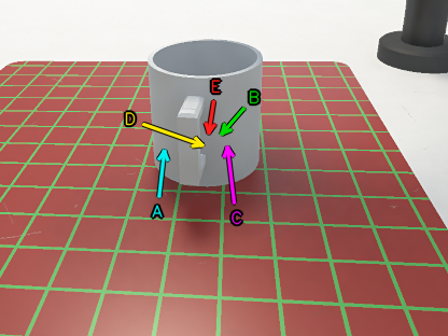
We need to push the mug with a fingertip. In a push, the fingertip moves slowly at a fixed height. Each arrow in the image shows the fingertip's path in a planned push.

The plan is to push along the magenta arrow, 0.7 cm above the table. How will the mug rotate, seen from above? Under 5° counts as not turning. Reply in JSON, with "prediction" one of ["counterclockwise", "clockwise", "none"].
{"prediction": "counterclockwise"}
